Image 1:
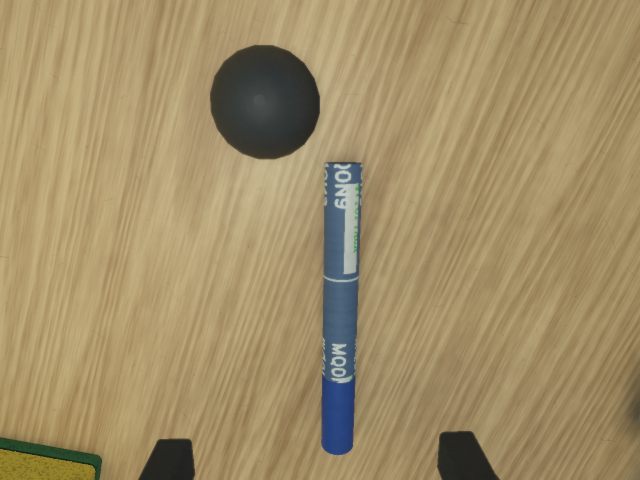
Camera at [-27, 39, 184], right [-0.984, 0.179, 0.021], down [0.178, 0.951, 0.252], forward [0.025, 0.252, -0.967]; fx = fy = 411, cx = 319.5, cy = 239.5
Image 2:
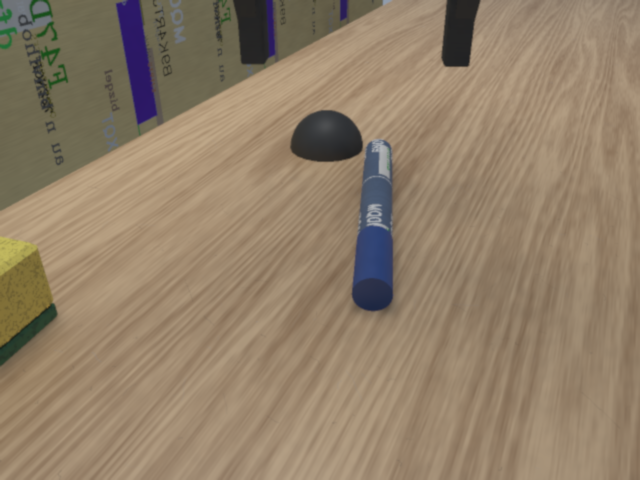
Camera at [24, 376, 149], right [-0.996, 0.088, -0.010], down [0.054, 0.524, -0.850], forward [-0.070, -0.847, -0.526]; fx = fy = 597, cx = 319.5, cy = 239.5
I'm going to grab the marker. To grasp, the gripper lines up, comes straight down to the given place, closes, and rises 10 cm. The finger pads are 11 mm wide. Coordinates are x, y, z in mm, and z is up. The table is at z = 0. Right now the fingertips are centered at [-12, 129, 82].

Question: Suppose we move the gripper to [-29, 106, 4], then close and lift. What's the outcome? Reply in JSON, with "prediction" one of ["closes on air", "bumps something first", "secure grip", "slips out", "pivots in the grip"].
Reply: {"prediction": "secure grip"}

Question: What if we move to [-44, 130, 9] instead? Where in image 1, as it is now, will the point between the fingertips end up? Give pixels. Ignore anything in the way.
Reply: [383, 324]

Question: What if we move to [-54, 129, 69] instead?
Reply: [444, 400]
